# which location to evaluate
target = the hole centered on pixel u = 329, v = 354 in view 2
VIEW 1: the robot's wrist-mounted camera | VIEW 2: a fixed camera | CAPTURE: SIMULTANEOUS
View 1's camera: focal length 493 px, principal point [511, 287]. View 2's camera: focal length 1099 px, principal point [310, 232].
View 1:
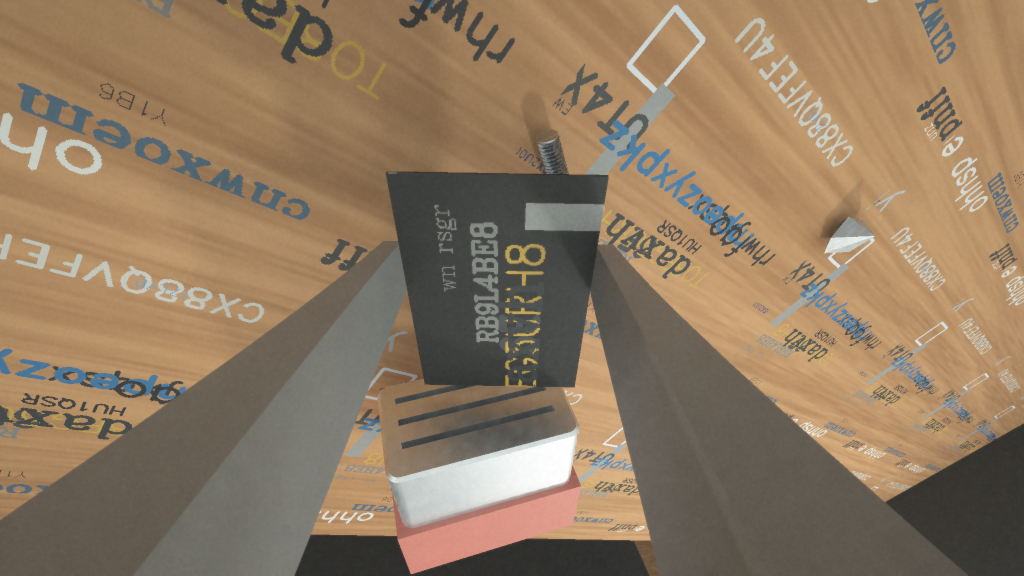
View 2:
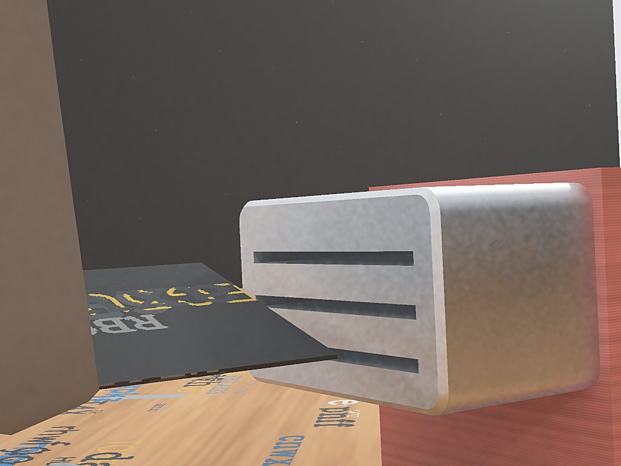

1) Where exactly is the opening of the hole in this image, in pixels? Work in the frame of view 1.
[468, 384]
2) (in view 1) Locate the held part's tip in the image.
[499, 385]
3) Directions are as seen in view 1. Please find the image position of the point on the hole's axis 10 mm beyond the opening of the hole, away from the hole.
[467, 368]
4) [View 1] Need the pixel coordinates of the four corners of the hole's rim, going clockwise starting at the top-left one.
[394, 398], [536, 366], [538, 370], [395, 404]
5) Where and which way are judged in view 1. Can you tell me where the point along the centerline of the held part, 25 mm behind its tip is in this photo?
[499, 339]
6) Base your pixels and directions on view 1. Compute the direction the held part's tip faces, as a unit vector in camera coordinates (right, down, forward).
[-0.01, 0.73, 0.68]
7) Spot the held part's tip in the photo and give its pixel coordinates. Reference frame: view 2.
[263, 305]
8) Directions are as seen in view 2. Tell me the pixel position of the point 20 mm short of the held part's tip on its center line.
[171, 314]
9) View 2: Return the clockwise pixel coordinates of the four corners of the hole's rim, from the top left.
[257, 338], [418, 359], [418, 373], [258, 349]
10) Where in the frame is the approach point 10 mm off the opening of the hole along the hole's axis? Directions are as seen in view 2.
[285, 359]
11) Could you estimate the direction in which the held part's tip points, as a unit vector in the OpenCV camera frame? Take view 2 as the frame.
[0.84, -0.04, 0.54]
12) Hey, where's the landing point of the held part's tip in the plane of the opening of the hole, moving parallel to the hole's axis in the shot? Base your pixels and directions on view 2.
[300, 302]
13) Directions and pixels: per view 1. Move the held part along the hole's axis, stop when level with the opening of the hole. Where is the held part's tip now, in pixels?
[499, 399]
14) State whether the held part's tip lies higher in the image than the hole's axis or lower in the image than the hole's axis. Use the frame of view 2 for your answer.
Higher
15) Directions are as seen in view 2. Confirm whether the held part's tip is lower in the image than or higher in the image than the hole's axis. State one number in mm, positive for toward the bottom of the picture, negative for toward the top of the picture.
-10.8
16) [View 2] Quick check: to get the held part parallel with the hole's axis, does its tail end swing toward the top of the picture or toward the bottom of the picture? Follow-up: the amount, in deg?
0.2° down
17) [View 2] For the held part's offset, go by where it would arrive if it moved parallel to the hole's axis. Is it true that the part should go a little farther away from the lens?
No
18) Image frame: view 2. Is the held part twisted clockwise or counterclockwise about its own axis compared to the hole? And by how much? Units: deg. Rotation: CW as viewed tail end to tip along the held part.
17.2° clockwise
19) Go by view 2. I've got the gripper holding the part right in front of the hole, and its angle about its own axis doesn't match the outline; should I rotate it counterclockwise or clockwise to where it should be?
Rotate it 17.2° counterclockwise.
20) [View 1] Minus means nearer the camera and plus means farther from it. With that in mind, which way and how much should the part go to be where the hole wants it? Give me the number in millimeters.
+7.6 mm
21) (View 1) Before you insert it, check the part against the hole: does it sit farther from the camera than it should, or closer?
Closer
